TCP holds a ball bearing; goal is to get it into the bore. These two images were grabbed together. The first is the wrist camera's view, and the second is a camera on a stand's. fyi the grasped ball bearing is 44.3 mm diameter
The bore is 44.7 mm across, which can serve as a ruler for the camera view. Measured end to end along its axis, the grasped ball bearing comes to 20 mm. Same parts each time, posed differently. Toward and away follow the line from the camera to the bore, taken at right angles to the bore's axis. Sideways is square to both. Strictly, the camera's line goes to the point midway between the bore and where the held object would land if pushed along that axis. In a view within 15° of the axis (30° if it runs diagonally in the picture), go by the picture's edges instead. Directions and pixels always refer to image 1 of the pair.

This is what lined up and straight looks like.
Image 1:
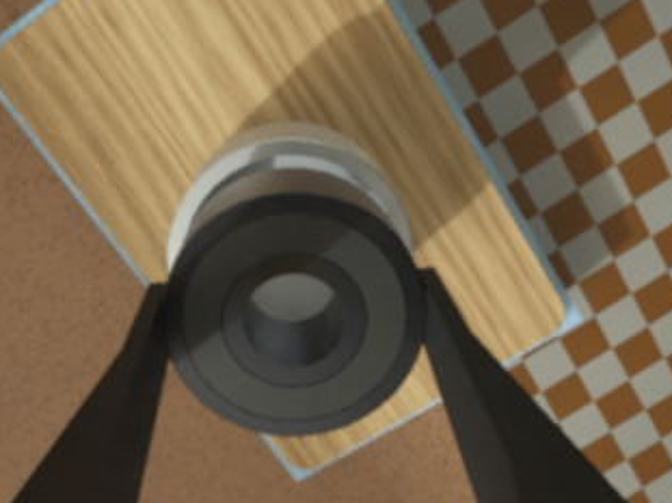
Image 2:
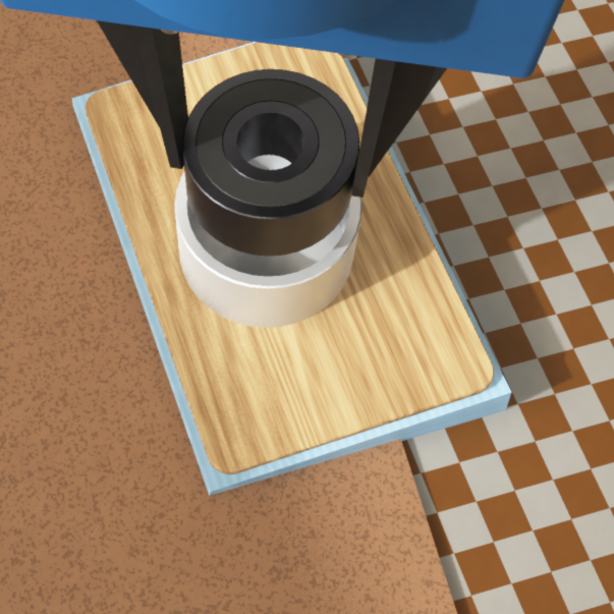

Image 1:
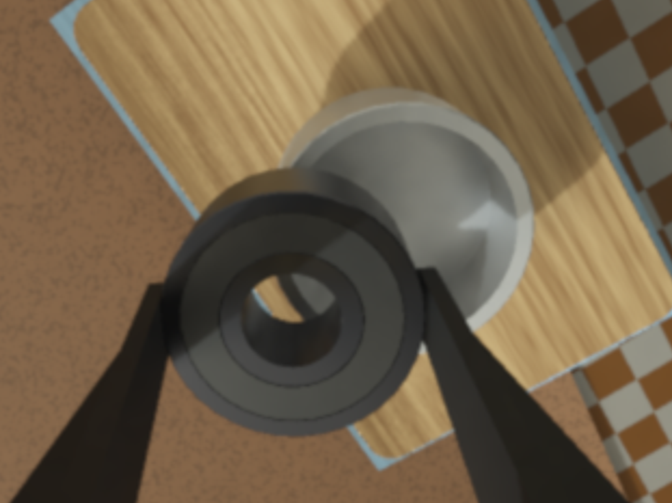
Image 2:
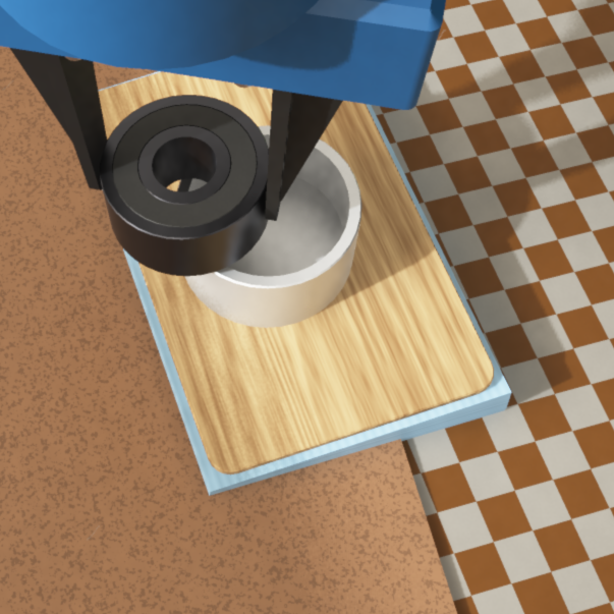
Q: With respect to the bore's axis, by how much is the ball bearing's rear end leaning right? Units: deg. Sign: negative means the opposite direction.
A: -1.4
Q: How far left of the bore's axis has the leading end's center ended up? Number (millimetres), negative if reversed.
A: 21
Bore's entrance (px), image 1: (400, 238)
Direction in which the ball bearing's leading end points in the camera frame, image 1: [0.06, -0.33, 0.94]

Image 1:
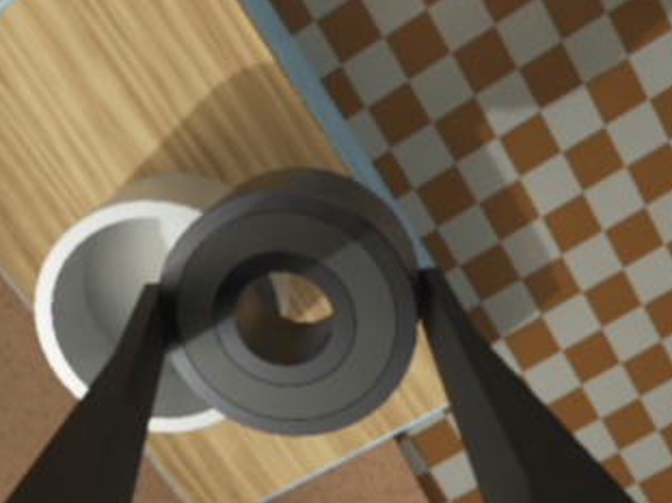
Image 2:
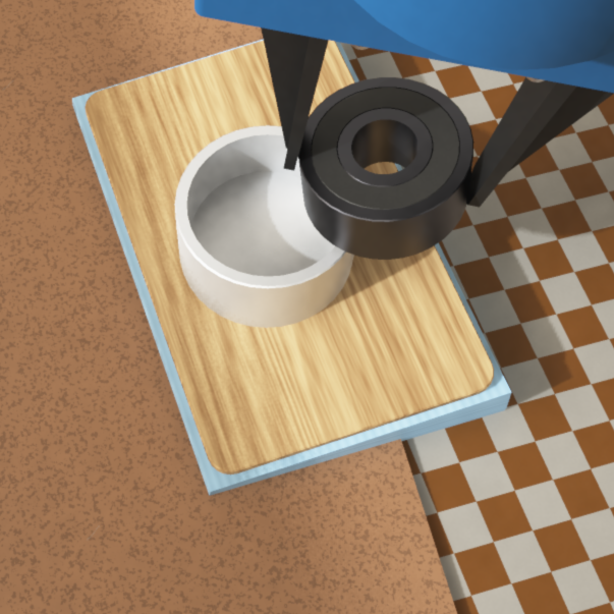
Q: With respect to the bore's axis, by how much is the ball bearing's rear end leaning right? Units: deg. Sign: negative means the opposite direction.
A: -6.0
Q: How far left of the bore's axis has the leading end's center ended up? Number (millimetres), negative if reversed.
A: -24
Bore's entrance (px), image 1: (156, 322)
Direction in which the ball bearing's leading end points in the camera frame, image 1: [0.20, -0.32, 0.93]

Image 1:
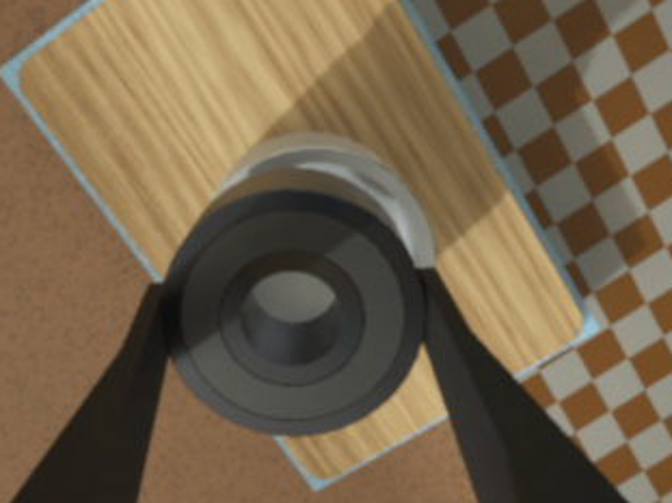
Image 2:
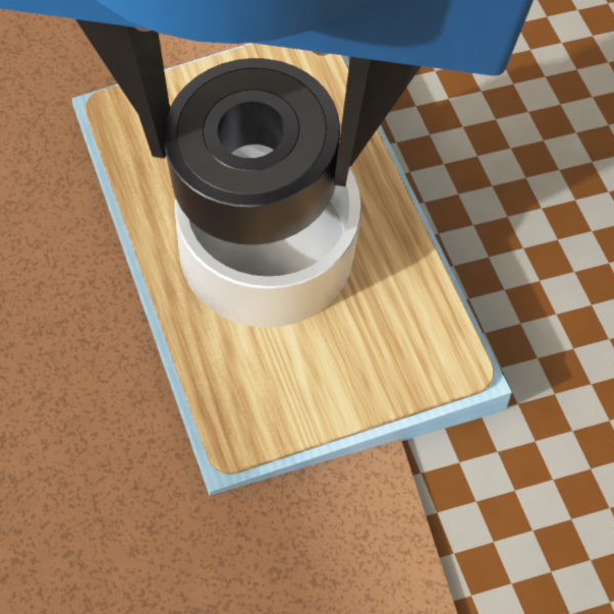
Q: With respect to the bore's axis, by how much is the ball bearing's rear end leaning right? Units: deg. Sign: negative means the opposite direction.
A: -2.6
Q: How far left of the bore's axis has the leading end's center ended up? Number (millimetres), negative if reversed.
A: 4
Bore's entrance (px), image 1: (314, 269)
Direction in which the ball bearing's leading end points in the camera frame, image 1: [0.05, -0.30, 0.95]

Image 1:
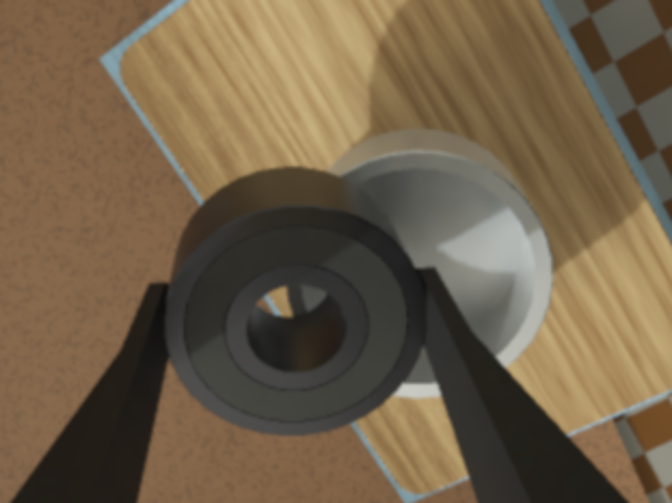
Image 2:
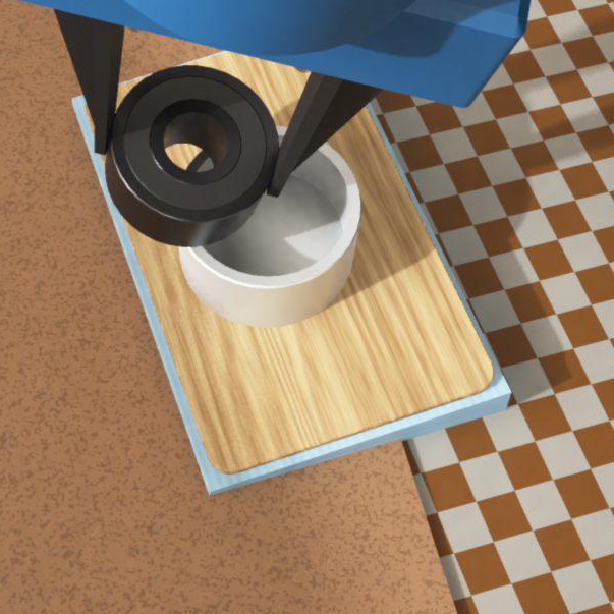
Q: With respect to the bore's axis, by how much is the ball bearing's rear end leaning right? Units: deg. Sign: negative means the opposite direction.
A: 13.2
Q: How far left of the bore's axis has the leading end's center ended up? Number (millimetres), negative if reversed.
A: 24
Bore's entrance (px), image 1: (414, 282)
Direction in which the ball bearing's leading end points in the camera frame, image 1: [-0.04, -0.43, 0.90]

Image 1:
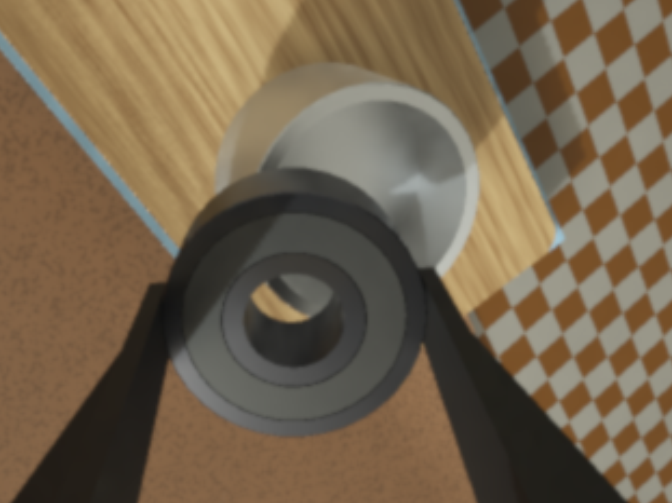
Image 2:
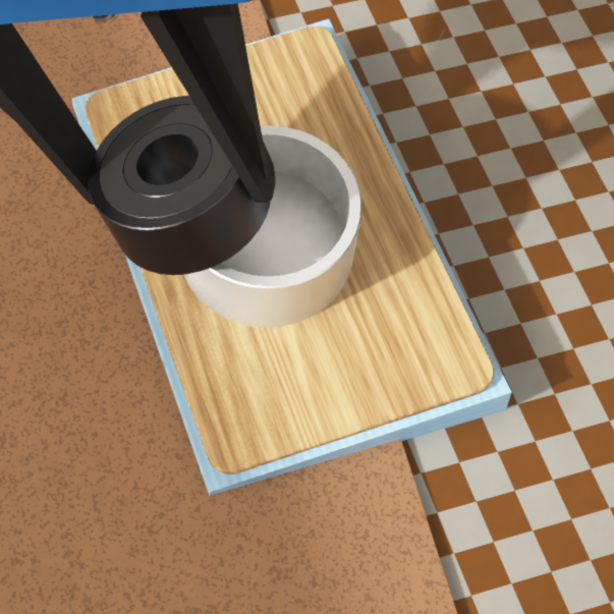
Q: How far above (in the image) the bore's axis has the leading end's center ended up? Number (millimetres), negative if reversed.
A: -20
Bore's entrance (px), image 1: (368, 211)
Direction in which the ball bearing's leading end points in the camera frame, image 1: [0.01, -0.33, 0.95]
